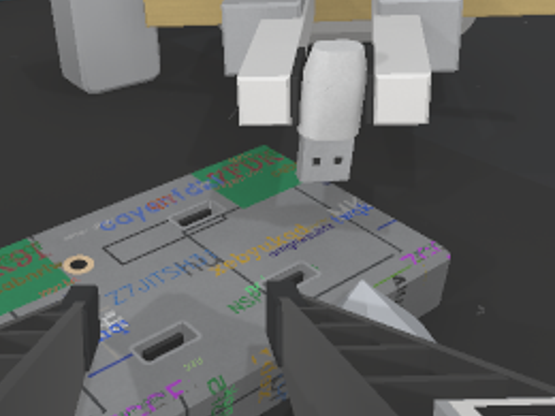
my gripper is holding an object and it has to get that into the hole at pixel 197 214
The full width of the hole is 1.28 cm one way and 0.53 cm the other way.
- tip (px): (322, 177)
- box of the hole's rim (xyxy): [170, 201, 223, 227]
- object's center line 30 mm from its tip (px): (337, 58)
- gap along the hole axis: 10.2 mm
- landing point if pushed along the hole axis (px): (317, 212)
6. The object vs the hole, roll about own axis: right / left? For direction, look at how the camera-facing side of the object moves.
left
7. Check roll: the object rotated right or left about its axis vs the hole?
left
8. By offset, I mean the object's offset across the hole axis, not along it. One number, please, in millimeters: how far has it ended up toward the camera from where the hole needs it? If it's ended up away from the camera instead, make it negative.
-4.0 mm
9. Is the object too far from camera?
Yes
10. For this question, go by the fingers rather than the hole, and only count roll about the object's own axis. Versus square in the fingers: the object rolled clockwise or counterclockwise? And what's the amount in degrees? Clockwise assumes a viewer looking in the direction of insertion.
counterclockwise, 18 degrees
